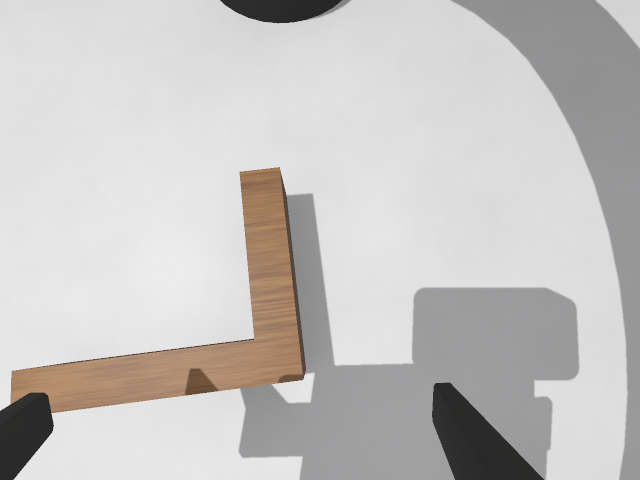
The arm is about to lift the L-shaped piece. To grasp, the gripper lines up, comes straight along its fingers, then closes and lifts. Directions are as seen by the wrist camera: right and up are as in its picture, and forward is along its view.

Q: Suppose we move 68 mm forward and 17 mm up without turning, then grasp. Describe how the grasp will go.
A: It's held firmly, and lifts cleanly.

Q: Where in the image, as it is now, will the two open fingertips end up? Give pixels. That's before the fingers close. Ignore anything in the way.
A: [166, 293] and [384, 288]

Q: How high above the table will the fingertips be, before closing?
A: 23 mm

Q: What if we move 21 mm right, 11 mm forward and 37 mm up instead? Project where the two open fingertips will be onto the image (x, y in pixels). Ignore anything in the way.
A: [162, 246] and [503, 239]

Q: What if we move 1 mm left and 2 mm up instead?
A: [47, 403] and [429, 393]
